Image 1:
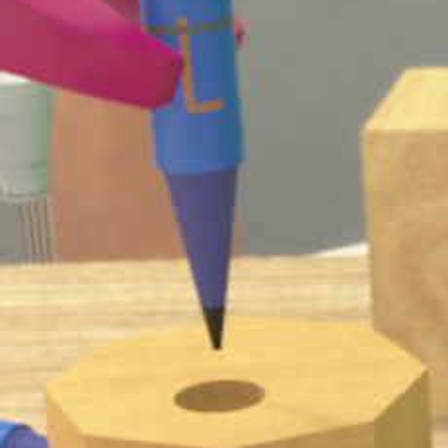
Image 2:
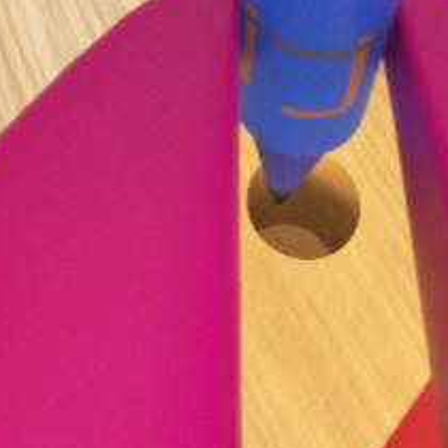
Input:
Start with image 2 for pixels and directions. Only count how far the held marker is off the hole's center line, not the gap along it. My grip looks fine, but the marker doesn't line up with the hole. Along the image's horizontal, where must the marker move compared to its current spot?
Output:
To the right of it.
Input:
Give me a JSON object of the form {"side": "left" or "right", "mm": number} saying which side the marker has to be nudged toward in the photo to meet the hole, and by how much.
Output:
{"side": "right", "mm": 3}
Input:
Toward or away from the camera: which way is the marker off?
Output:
Toward the camera
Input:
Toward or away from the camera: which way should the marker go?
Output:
Away from the camera
